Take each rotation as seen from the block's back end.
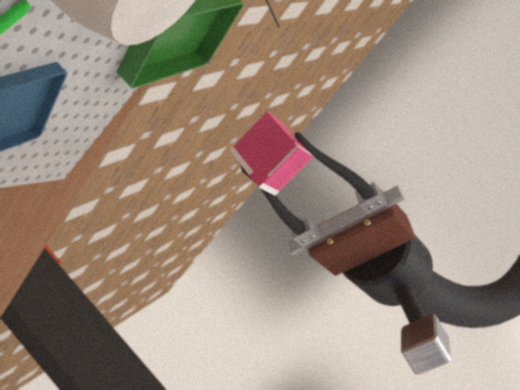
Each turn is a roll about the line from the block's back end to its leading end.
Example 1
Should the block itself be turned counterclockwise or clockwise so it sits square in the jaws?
counterclockwise
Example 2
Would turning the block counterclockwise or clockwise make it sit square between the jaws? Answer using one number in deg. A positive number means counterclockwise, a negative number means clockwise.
18
